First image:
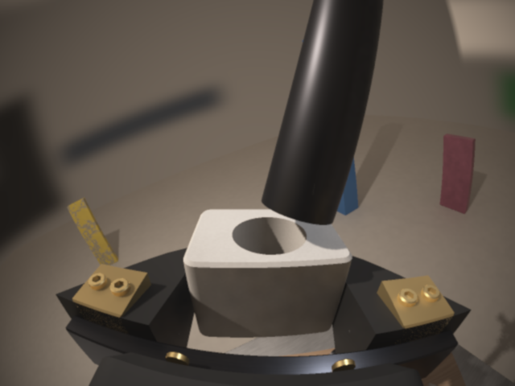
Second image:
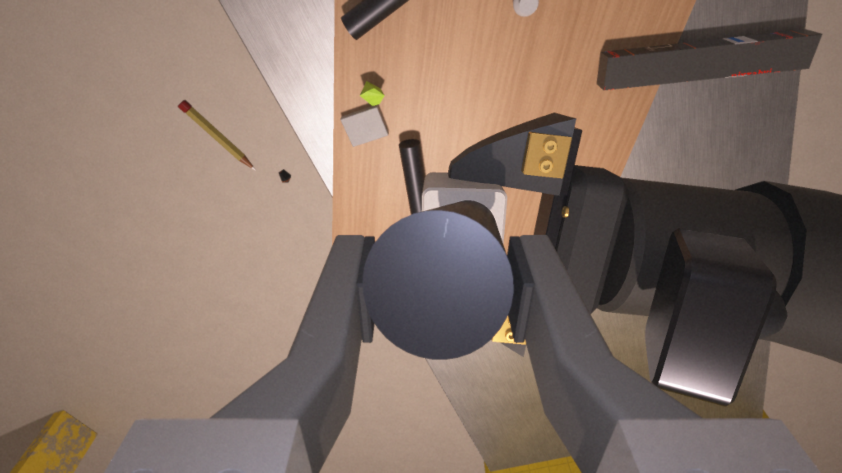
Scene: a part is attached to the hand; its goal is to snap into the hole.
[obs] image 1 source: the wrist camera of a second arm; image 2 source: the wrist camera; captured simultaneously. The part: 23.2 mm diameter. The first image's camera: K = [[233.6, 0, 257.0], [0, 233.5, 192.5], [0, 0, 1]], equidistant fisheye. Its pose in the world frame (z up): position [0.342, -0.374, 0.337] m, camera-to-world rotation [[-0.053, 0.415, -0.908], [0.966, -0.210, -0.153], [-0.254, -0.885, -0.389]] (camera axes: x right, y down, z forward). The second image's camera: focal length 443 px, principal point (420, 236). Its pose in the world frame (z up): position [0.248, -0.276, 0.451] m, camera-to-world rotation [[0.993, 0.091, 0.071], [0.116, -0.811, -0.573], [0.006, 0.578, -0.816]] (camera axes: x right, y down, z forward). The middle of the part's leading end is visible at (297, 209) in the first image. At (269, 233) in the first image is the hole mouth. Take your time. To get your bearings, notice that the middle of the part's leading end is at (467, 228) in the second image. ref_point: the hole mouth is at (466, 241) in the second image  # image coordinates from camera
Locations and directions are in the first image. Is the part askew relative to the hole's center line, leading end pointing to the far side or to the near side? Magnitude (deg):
near side, 9°
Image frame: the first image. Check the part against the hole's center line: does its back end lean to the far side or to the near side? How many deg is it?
far side, 9°
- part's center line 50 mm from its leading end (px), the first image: (338, 55)
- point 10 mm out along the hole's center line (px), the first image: (270, 204)
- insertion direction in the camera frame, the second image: [0.04, -0.34, 0.94]
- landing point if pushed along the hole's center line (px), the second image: (466, 222)
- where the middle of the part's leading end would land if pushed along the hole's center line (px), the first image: (295, 232)
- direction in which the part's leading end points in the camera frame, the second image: [0.15, -0.09, 0.98]
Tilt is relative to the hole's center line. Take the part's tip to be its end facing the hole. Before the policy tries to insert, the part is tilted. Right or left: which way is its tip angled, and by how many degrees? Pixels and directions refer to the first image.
Left, 13 degrees
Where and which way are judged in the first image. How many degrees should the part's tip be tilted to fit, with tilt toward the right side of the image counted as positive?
13°
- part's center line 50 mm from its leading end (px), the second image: (460, 241)
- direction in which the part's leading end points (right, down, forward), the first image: [-0.25, 0.94, 0.22]
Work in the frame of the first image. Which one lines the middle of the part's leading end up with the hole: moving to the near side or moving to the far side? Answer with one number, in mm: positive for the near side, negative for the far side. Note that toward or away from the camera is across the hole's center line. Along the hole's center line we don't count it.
2
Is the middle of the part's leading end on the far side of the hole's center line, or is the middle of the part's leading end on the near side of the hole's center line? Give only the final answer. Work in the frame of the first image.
far side
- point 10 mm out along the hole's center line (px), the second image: (467, 249)
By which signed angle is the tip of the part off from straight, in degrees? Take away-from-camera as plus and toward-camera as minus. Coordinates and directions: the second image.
+15°
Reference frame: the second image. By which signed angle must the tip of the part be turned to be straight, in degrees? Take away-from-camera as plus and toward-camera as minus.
-15°
